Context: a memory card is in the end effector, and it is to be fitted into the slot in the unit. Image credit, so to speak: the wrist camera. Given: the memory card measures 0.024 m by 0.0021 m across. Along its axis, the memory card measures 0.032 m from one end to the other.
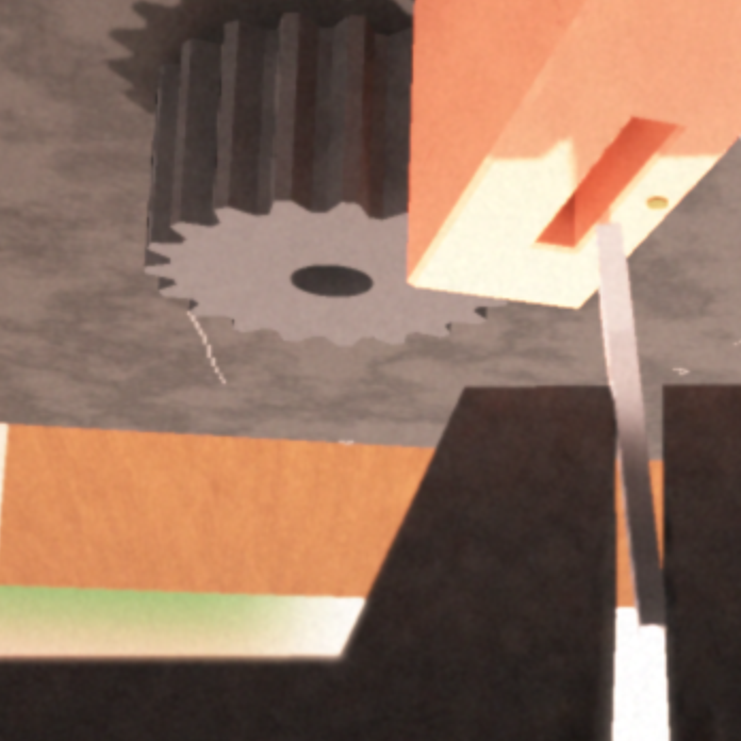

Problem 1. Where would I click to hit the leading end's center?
[610, 268]
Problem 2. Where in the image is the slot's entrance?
[601, 192]
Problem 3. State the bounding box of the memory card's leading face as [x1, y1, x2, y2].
[594, 220, 623, 308]
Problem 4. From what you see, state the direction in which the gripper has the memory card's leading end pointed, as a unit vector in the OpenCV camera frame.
[-0.11, -0.98, 0.14]
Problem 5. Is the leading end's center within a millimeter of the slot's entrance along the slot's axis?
no
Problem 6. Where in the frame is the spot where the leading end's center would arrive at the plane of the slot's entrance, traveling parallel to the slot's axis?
[609, 180]
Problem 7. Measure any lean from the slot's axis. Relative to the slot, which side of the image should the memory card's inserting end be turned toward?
Right
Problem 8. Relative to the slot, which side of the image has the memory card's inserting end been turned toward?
Left
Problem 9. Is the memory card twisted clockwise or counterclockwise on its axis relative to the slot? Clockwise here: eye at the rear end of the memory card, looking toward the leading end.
counterclockwise
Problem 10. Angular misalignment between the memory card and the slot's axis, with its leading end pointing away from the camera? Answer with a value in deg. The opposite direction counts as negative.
-6
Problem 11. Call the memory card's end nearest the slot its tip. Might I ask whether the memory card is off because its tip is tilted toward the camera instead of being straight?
Yes
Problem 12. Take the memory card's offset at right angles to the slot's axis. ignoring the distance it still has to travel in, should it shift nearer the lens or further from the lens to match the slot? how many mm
further from the lens, 2.3 mm
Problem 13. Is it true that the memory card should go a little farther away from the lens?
Yes
